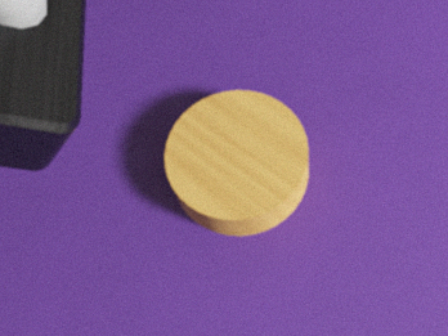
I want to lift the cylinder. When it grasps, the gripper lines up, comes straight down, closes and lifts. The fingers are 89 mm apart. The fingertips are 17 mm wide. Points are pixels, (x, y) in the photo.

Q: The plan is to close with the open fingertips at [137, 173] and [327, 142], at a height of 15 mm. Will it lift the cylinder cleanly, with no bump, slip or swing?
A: Yes.
